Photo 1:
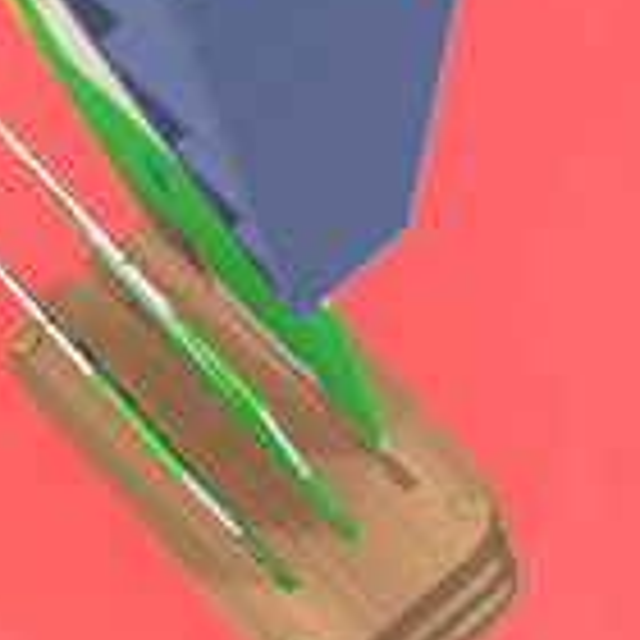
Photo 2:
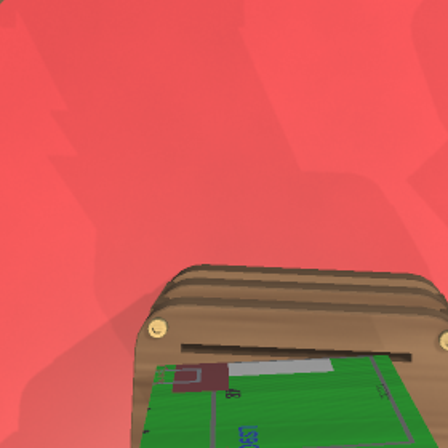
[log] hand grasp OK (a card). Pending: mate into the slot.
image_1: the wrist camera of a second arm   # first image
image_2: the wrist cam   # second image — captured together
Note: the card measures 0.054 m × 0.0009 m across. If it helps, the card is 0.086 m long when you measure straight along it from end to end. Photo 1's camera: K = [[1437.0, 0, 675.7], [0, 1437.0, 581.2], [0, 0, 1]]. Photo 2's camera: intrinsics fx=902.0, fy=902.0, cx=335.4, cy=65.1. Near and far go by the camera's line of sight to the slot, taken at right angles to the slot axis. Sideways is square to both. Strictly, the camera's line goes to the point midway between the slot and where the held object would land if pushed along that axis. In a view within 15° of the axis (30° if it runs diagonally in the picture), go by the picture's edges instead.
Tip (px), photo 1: (267, 336)
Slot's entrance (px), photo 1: (299, 367)
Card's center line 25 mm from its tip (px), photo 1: (233, 272)
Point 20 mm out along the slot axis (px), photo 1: (266, 312)
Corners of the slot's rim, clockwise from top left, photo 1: (187, 257), (197, 249), (417, 483), (406, 492)
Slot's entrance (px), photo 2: (296, 352)
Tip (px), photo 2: (274, 361)
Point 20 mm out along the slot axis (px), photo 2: (294, 383)
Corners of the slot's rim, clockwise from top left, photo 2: (182, 343), (411, 353), (410, 362), (181, 352)
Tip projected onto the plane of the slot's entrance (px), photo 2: (275, 355)
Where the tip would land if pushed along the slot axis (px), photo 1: (275, 348)
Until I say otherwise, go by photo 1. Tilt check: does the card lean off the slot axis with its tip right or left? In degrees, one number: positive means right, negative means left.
-1.3
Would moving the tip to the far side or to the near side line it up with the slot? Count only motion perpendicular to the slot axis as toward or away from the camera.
Near side
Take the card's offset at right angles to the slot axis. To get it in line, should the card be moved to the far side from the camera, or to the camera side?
To the camera side, 5 mm.
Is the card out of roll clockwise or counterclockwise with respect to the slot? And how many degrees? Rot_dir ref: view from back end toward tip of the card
3.0° counterclockwise
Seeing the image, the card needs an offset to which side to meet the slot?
The right
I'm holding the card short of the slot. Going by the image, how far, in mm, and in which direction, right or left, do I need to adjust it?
2 mm, right
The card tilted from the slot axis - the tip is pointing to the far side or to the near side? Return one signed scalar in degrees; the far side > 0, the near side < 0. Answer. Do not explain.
5.9
